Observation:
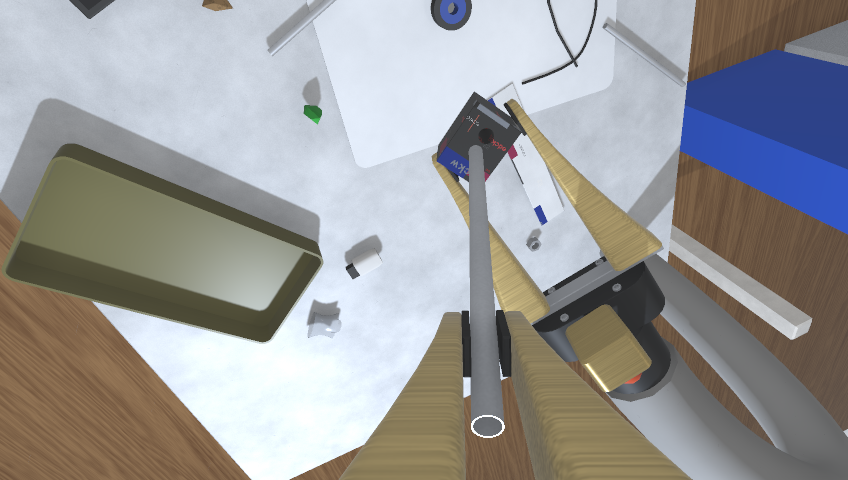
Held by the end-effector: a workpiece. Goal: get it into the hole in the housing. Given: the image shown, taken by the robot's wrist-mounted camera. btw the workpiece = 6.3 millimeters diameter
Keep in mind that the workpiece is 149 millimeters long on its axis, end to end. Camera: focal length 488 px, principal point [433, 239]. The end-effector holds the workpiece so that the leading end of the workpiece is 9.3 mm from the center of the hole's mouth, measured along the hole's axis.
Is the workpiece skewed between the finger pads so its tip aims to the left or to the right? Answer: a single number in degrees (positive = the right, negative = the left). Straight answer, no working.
+2
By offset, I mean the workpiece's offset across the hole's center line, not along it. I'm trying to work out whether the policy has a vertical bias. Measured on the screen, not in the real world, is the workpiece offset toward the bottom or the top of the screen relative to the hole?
Bottom
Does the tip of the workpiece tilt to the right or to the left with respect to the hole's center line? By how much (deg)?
right, 1°
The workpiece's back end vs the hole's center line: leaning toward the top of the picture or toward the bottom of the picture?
down
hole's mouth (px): [486, 136]
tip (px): [475, 151]
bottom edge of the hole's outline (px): [485, 144]
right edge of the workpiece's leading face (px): [482, 151]
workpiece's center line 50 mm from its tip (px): [477, 199]
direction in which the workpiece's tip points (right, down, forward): [0.06, -0.50, 0.86]
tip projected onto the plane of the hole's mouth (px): [474, 146]
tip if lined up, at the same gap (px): [487, 140]
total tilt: 6°
